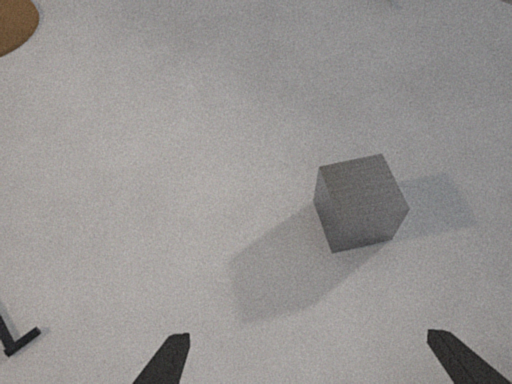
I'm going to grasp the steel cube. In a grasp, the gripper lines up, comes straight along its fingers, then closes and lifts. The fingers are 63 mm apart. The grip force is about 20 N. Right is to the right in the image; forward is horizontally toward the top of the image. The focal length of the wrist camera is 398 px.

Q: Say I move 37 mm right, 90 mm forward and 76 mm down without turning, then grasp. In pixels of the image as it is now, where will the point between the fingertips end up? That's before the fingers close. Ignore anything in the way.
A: (354, 194)

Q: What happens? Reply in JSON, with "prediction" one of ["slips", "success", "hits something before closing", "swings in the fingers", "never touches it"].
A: {"prediction": "success"}

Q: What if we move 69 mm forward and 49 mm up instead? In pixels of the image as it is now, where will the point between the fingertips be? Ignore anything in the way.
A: (303, 13)
